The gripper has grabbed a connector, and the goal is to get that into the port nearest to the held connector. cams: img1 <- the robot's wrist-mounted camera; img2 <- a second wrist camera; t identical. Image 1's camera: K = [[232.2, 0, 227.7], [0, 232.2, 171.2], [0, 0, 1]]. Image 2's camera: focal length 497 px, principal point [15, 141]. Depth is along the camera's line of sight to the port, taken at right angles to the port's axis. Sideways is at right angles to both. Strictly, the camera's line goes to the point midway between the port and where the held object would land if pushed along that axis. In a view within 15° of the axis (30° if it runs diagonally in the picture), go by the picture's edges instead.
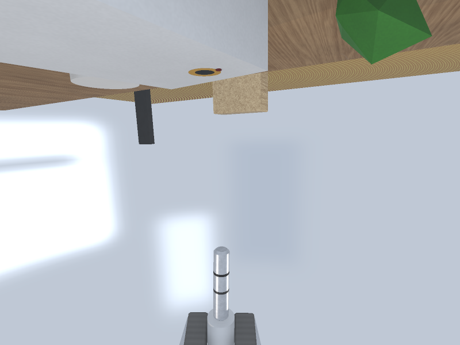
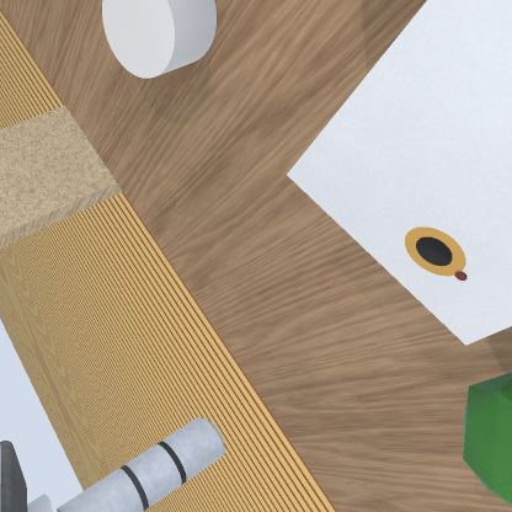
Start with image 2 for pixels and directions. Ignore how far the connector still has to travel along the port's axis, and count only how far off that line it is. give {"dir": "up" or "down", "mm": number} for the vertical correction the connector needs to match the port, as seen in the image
{"dir": "up", "mm": 3}
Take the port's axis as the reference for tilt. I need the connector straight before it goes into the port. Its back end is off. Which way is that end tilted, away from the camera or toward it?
Toward the camera.
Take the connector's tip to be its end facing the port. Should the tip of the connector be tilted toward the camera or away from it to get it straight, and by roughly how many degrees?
Toward the camera, 2.1°
